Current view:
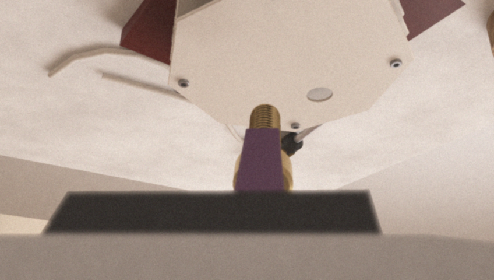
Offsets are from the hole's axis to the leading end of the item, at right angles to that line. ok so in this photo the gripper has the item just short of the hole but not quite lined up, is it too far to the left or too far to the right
too far to the left
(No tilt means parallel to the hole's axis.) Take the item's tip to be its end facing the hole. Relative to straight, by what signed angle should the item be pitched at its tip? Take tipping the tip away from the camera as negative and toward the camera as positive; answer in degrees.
+30.5°
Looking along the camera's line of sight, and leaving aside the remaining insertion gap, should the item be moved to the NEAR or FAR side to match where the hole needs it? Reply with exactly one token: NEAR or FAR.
FAR
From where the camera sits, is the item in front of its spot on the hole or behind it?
in front
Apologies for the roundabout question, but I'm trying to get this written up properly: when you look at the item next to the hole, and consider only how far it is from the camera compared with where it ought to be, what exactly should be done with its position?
Move it farther from the camera
